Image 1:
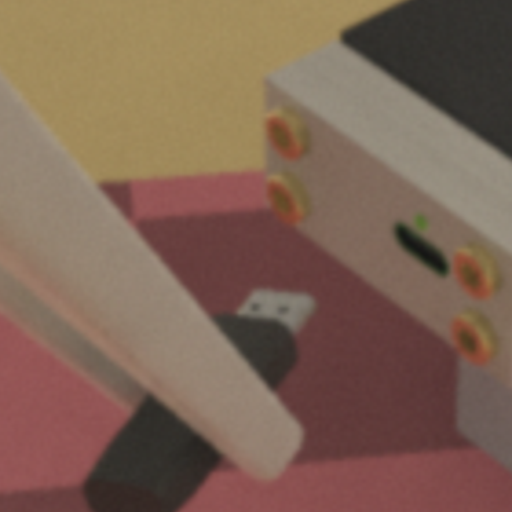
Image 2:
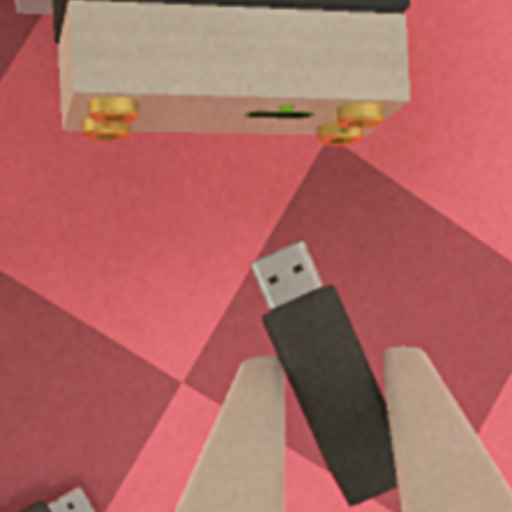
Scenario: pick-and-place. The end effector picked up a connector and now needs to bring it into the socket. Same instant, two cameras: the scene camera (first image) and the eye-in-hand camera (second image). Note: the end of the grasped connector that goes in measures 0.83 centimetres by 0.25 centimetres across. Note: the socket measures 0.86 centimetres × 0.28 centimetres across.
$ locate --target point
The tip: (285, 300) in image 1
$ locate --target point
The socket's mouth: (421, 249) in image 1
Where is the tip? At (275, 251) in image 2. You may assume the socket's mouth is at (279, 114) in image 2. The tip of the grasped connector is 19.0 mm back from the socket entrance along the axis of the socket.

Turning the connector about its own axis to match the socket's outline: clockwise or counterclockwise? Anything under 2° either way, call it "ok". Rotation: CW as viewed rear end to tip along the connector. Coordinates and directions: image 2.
Clockwise

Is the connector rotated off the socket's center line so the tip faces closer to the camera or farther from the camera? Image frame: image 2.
Closer

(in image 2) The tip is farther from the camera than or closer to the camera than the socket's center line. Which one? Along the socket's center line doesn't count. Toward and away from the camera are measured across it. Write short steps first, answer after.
Image 2: tip at (275, 251), socket at (279, 114)
Image 1: tip at (285, 300), socket at (421, 249)
Let g be the gap along the axis, d the offset away from image 2's camera, and s the offset to the right in image 2
s ≈ -1.4 mm
In image 2 it looks 17.9 mm out along the axis: 0.97 g + 0.24 d = 17.9
In image 1 it looks -2.6 mm across the axis (down is positive): 0.81 d + 0.58 s = -2.6
Solving: g = 19.0 mm, d = -2.2 mm
=> Closer

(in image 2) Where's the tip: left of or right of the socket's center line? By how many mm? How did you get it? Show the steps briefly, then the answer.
Tip at (275, 251), socket at (279, 114)
Gap along the axis ≈ 19.0 mm
Pushed straight in, it lands at (269, 110)
Its miss has a component of 9.9 px left
Scale that way ≈ 7.32 px/mm
Offset = 9.9 / 7.32 = 1.4 mm
=> 1.4 mm left
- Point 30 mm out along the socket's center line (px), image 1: (220, 363)
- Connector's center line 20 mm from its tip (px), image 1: (198, 409)
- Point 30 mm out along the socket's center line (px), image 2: (289, 334)
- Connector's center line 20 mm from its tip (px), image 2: (335, 386)
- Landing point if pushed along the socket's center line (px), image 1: (411, 229)
